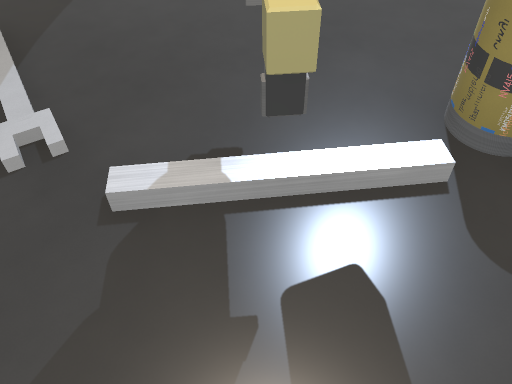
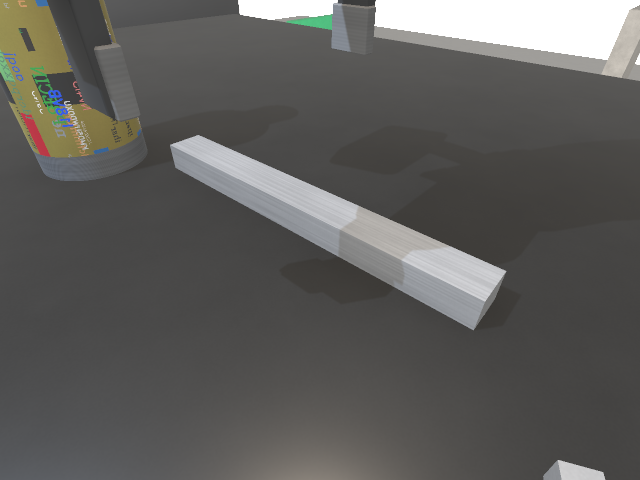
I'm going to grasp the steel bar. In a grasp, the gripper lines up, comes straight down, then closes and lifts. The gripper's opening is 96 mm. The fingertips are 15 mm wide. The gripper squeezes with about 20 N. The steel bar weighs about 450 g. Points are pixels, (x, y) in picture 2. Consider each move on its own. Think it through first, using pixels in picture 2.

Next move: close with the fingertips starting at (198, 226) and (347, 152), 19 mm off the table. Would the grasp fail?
Way in: clear.
Between the pads: nothing. They close 4 mm short of it.
Answer: Yes

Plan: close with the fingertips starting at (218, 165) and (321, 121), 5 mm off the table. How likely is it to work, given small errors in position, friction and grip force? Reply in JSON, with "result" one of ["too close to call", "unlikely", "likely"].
Way in: a finger hits the steel bar at (224, 155).
Answer: {"result": "unlikely"}
